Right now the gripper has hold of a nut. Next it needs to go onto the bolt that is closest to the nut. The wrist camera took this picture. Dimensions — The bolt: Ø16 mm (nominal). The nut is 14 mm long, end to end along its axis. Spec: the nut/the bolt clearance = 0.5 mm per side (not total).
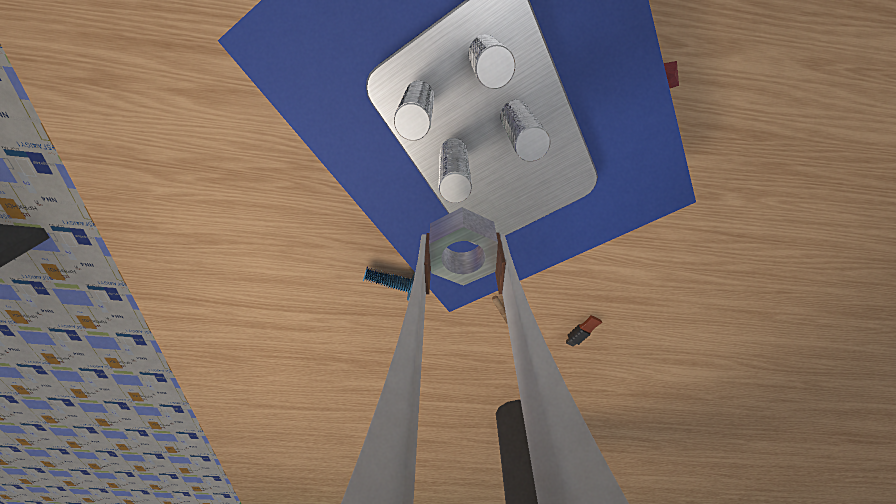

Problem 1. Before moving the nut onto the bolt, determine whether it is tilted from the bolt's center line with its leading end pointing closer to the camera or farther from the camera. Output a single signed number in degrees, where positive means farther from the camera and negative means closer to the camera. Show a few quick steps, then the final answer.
If it were straight, the nut would be seen about 33° from end-on
It's seen about 37° from end-on
Its tail end leans 37 - 33 = 4° farther from the camera, so its leading end points closer to the camera
Answer: -4

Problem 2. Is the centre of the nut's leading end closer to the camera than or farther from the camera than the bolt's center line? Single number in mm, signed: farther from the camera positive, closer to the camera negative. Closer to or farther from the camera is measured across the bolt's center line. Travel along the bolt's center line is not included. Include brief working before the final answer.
Leading end at (462, 236), bolt at (455, 188)
Gap along the axis ≈ 28.7 mm
Pushed straight on, it lands at (459, 204)
Its miss has a component of 16.3 px farther from the camera
Scale that way ≈ 1.91 px/mm
Offset = 16.3 / 1.91 = 8.5 mm
Answer: +8.5

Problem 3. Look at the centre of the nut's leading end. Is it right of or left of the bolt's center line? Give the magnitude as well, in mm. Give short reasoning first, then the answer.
Leading end at (462, 236), bolt at (455, 188)
Gap along the axis ≈ 28.7 mm
Pushed straight on, it lands at (459, 204)
Its miss has a component of 3.5 px right
Scale that way ≈ 2.11 px/mm
Offset = 3.5 / 2.11 = 1.7 mm
Answer: Right, 1.7 mm

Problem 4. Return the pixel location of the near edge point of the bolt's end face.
(454, 174)

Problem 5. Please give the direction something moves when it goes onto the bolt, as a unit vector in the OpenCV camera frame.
[0.00, -0.58, 0.82]

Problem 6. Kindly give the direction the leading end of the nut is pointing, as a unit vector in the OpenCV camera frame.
[-0.01, -0.64, 0.77]

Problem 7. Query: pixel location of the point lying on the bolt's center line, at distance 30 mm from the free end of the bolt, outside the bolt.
(457, 220)
